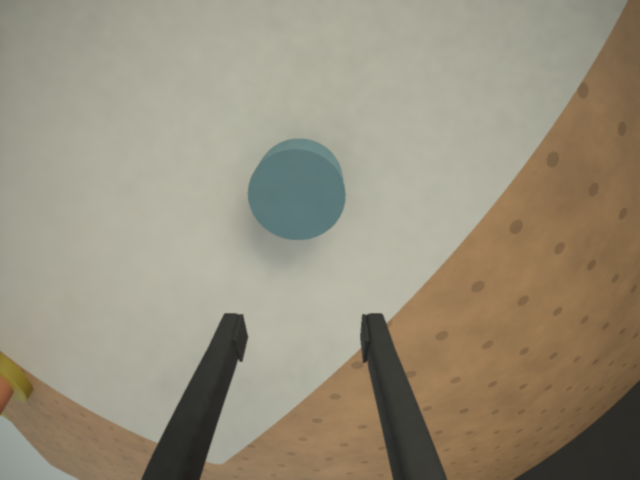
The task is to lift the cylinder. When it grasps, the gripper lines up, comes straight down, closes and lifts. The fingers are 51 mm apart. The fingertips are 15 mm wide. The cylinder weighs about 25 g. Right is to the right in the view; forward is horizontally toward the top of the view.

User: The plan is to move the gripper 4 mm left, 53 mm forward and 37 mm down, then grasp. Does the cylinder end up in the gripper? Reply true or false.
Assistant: true

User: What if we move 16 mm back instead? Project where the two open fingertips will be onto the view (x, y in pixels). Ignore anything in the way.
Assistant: [250, 348] and [358, 348]

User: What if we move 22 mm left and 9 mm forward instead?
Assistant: [196, 308] and [311, 311]
